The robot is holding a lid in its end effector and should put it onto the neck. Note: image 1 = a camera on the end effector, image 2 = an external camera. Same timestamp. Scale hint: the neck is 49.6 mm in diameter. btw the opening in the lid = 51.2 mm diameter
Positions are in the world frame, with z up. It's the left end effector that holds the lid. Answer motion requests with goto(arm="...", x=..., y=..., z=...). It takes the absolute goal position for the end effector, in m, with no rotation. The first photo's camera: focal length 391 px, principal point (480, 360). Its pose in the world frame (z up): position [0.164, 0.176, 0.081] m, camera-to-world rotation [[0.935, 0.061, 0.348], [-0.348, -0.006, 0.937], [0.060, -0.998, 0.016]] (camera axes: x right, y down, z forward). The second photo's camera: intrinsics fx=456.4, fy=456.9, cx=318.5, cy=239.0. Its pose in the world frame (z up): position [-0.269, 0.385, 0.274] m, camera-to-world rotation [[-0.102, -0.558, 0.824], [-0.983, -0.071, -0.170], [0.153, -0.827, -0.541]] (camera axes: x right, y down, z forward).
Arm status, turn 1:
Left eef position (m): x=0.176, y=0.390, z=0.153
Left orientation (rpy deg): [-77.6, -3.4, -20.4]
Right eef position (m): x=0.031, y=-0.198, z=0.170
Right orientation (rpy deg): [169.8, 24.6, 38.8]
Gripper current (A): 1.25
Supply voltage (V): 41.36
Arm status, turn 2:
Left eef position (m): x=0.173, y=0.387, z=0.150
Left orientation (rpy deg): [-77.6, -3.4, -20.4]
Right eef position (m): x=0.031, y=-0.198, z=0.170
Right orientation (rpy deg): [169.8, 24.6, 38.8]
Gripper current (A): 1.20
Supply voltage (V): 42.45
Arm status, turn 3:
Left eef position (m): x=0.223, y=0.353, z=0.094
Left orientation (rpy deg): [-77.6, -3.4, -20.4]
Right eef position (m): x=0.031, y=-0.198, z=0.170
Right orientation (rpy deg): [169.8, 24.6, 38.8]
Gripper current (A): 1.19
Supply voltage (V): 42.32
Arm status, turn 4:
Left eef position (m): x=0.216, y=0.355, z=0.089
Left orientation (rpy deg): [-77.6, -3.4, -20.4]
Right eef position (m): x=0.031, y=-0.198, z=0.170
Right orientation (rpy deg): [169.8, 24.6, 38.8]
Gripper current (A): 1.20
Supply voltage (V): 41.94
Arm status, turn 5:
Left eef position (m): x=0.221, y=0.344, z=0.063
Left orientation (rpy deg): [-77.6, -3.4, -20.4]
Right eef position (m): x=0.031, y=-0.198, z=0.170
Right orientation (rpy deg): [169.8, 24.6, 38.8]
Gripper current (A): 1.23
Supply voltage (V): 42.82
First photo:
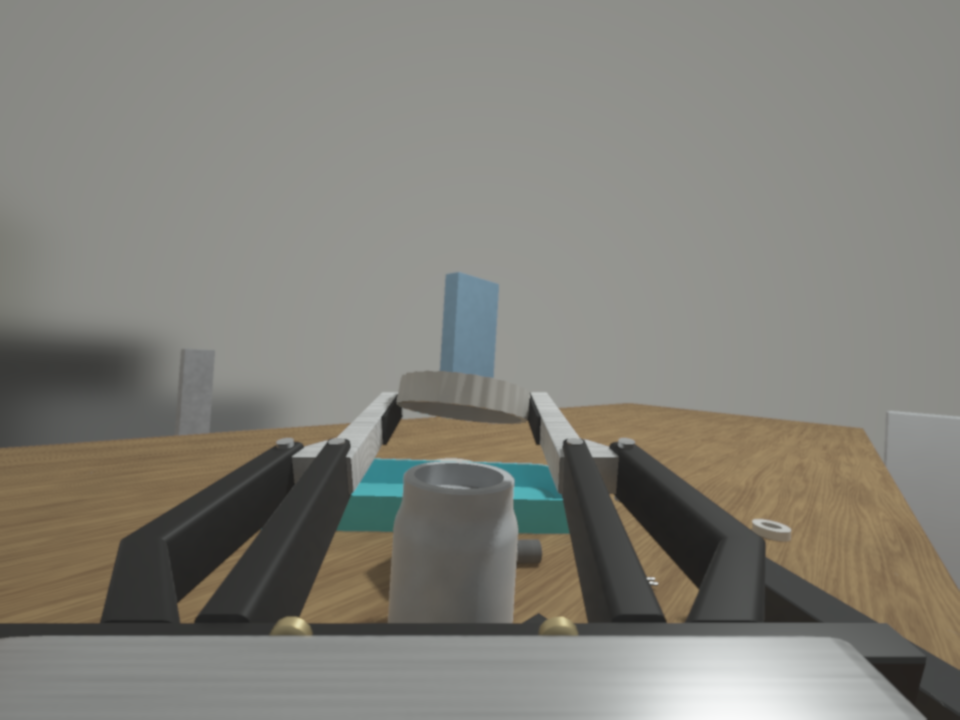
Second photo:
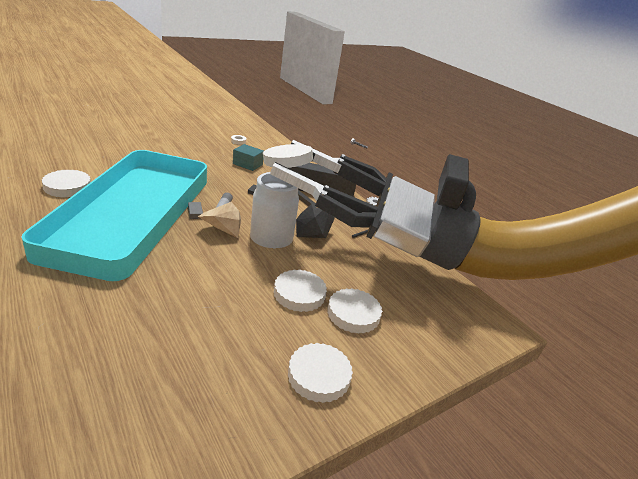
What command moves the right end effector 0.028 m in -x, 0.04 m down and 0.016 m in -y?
goto(arm="right", x=0.003, y=-0.214, z=0.130)
